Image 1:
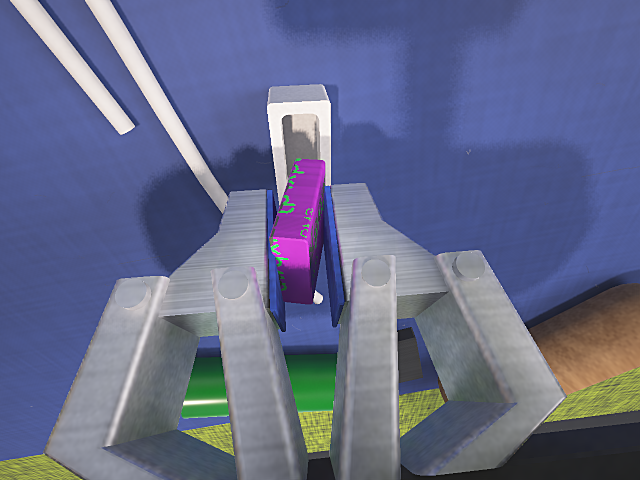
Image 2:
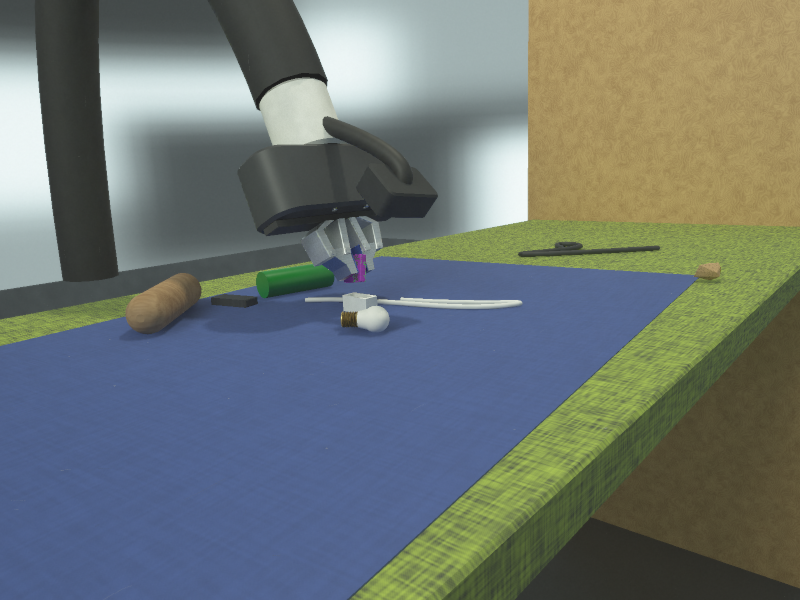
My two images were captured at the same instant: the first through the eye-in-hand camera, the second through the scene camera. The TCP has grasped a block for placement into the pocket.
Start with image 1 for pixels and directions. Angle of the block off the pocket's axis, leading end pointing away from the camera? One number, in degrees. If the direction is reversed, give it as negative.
-8

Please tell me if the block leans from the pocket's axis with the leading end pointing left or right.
Right

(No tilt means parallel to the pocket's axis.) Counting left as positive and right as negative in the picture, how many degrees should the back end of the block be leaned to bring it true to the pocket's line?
-14°

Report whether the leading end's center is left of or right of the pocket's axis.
Right

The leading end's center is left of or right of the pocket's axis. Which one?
Right

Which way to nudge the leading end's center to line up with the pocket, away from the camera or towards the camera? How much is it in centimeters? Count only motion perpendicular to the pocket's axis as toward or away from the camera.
Towards, 0.4 cm

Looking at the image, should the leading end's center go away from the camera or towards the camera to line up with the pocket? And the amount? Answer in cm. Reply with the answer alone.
Towards, 0.4 cm
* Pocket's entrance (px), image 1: (302, 160)
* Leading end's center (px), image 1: (312, 196)
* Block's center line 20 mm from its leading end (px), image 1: (295, 266)
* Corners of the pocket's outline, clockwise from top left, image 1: (279, 115), (319, 112), (321, 197), (288, 200)
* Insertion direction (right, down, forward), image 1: [-0.09, -0.64, 0.76]
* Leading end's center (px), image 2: (354, 282)
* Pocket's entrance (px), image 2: (359, 295)
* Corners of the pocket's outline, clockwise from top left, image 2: (346, 295), (354, 293), (373, 296), (365, 298)
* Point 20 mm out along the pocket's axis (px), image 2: (358, 271)
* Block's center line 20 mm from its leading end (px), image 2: (355, 257)
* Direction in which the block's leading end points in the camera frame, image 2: [-0.01, 1.00, -0.06]
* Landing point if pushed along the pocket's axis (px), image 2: (355, 295)
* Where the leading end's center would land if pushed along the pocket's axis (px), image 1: (308, 172)

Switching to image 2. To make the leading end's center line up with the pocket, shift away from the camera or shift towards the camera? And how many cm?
Towards, 0.2 cm

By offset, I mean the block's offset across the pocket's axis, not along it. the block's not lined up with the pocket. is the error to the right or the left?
to the left

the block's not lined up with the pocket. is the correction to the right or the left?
to the right
